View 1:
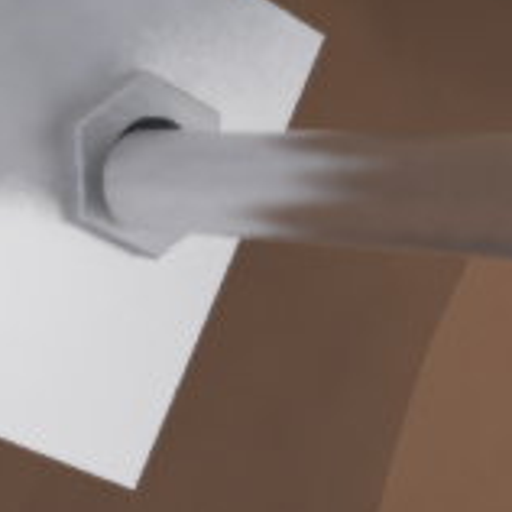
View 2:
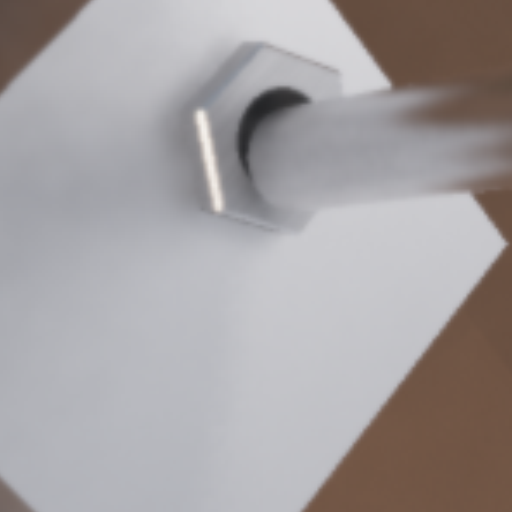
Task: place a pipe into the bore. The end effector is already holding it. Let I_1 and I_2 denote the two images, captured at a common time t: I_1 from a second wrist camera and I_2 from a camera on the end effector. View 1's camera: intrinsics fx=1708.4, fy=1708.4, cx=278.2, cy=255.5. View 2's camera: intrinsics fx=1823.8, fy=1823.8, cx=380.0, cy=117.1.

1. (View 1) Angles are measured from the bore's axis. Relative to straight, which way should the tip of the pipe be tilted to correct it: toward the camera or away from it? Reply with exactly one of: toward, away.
away

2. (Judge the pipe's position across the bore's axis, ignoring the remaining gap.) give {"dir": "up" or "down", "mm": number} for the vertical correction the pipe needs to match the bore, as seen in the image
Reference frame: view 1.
{"dir": "up", "mm": 1.5}

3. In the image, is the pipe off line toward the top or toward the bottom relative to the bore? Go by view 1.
Toward the bottom

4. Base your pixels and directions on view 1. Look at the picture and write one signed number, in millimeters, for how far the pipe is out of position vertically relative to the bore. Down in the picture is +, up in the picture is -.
+1.5 mm

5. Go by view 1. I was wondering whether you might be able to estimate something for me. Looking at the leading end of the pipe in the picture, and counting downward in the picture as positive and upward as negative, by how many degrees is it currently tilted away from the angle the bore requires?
+4.1°

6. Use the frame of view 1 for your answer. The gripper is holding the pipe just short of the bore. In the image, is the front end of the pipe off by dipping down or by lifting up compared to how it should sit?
down

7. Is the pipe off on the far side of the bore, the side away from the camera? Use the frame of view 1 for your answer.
No
